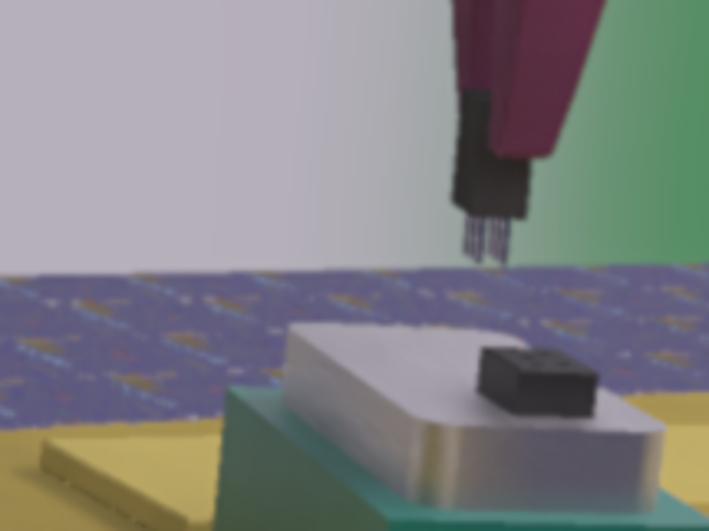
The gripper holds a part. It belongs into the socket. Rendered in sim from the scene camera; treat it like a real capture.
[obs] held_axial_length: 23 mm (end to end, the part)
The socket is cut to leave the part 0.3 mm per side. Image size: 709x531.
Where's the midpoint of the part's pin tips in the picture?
(484, 259)

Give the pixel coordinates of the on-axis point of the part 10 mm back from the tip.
(490, 187)

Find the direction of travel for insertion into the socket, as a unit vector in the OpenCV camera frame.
[-0.11, 0.98, 0.16]

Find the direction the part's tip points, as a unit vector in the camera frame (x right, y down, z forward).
[-0.09, 0.98, 0.16]

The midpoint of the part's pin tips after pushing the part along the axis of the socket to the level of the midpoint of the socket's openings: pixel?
(475, 334)

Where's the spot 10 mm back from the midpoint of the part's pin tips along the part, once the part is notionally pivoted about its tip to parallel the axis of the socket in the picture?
(492, 187)

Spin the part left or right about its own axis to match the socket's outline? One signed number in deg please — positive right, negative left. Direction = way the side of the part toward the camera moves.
5

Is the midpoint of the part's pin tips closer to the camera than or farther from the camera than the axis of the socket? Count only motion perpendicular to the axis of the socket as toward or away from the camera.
farther

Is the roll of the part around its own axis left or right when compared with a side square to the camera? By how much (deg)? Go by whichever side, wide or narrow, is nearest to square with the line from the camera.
15° right

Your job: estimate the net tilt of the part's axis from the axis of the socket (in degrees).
1
